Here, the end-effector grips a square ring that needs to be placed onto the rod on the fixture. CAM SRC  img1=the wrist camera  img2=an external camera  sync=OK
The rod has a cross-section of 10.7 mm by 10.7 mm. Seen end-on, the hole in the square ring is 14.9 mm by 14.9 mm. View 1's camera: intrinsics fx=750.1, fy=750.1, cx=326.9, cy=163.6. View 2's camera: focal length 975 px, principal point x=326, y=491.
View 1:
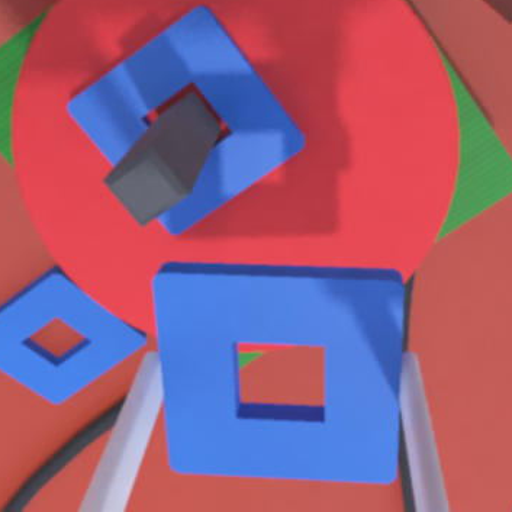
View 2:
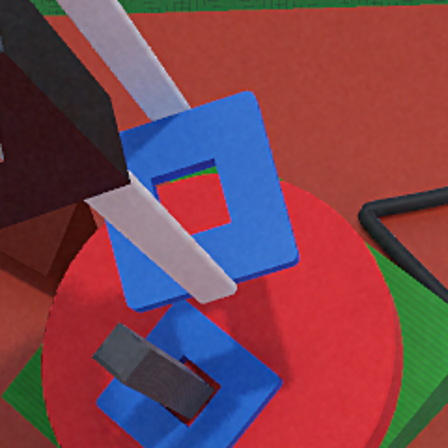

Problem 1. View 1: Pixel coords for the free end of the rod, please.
x=144, y=190
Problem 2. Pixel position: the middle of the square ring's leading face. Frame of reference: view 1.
x=282, y=367
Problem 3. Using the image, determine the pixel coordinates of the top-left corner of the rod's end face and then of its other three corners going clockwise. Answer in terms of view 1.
x=111, y=185, x=147, y=158, x=177, y=195, x=141, y=220
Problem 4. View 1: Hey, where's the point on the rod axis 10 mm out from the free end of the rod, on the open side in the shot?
x=130, y=210
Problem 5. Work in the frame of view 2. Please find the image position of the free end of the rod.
x=118, y=351
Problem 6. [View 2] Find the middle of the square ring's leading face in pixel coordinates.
x=195, y=206
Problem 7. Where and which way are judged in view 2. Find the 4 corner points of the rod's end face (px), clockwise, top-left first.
x=117, y=328, x=141, y=348, x=119, y=374, x=96, y=354
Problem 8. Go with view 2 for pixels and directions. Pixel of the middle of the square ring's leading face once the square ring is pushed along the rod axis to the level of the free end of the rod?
x=209, y=222
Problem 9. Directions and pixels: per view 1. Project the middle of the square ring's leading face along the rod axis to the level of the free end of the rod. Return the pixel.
x=284, y=339
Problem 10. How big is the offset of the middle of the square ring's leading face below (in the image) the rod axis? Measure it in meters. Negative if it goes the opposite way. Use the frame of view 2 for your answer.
-0.0296
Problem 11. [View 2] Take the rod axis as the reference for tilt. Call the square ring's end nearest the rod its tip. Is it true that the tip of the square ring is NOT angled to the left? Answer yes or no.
no
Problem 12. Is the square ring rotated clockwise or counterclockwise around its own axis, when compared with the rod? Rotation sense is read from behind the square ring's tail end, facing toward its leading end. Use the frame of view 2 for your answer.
Clockwise
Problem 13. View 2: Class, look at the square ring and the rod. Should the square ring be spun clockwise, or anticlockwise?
anticlockwise
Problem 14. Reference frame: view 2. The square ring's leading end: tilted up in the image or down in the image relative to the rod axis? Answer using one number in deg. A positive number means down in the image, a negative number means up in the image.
-4
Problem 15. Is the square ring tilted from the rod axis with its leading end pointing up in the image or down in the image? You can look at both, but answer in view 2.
Up
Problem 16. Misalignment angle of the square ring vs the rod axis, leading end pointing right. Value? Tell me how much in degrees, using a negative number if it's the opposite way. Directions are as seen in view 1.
4
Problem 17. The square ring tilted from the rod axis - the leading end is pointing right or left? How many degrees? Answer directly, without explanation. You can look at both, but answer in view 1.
Right, 4 deg
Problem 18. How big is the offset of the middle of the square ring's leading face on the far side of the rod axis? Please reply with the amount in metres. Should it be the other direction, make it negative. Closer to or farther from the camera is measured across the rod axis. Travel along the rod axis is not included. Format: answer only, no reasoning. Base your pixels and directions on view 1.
0.0205
